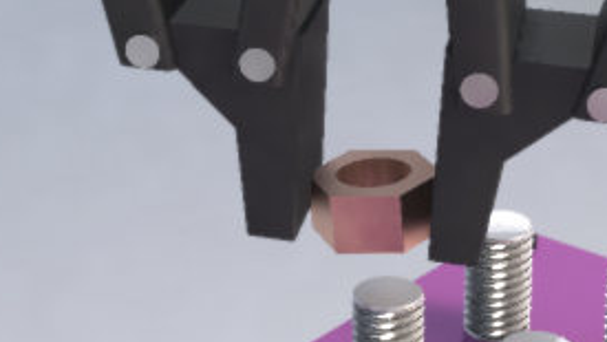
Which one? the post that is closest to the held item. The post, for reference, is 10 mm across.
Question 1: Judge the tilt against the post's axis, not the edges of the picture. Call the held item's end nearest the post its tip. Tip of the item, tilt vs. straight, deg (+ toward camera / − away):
2°
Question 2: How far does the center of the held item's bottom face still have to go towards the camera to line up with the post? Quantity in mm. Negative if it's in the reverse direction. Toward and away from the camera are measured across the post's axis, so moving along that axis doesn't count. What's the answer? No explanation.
4.2
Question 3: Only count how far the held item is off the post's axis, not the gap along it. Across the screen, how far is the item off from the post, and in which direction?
1.2 mm to the left
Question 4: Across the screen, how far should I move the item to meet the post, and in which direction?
1.2 mm to the right
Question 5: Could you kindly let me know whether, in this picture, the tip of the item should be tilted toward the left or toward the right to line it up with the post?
The tip should be tilted toward the left.
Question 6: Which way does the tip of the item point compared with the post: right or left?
Right
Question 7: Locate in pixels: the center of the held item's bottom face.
(378, 229)
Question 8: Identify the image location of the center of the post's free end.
(387, 291)
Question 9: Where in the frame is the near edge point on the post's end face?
(388, 308)
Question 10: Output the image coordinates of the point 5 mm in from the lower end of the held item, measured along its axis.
(375, 195)
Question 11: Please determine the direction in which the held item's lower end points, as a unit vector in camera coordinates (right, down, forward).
[0.12, 0.93, 0.34]
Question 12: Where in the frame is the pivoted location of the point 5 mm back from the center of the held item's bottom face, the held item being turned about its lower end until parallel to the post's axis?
(378, 196)
